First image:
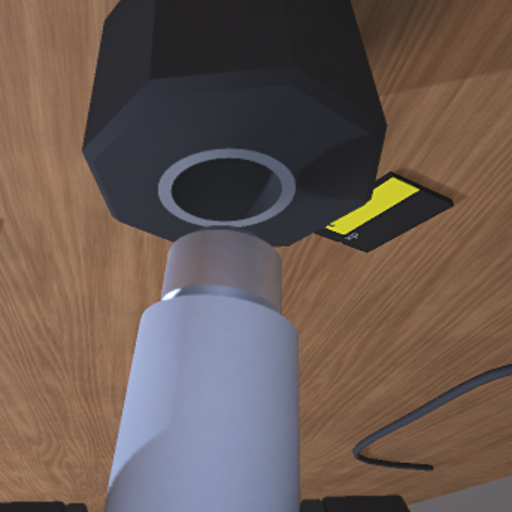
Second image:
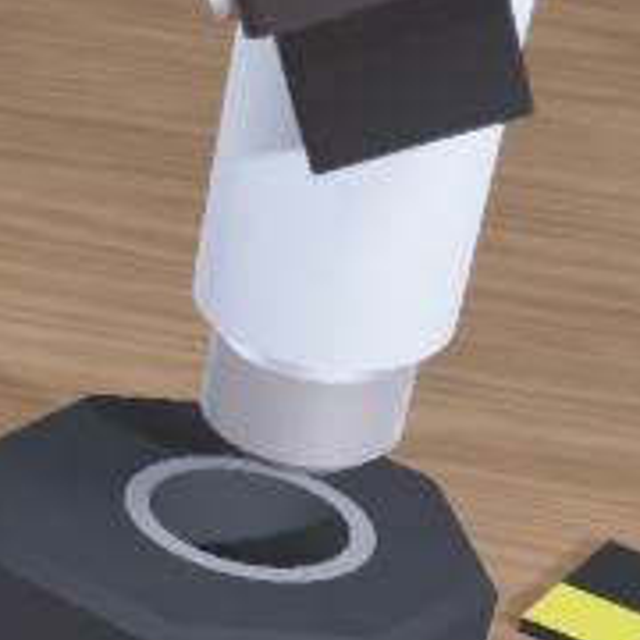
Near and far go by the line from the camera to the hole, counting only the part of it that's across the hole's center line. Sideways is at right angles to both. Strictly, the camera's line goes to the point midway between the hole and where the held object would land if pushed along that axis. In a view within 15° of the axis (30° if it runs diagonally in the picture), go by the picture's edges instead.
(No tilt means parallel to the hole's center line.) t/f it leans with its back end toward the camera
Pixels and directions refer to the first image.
true
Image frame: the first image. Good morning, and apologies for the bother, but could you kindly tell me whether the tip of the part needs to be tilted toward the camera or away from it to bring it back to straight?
Toward
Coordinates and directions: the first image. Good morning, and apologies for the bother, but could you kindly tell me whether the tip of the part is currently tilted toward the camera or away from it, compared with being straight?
Away
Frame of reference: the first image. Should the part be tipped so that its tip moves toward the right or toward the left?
Its tip should move toward the left.
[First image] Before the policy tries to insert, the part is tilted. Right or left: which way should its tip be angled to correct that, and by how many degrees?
Left, 6 degrees
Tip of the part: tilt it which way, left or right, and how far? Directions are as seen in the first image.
6° to the left
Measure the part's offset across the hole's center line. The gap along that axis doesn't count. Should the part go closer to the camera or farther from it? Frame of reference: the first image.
Closer
